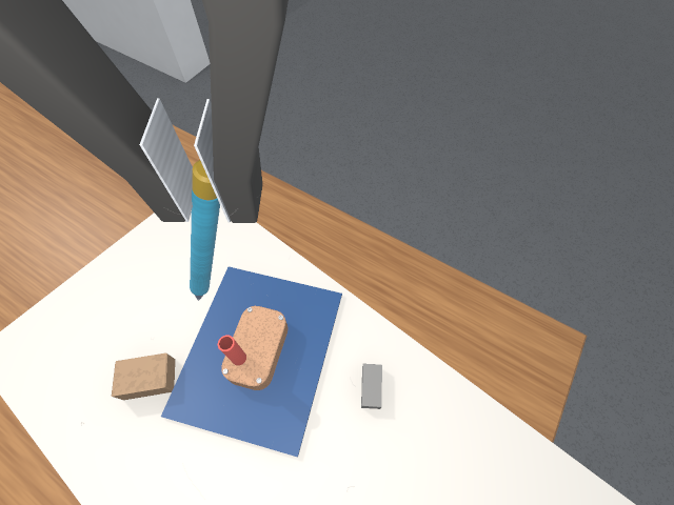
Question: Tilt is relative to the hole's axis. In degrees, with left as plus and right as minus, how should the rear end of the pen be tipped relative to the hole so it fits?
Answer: +19°
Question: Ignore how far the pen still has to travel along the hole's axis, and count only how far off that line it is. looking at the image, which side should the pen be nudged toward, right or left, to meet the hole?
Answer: left
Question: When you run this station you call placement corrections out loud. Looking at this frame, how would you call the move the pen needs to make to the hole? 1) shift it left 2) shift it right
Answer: 1
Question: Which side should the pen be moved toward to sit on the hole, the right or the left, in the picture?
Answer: left
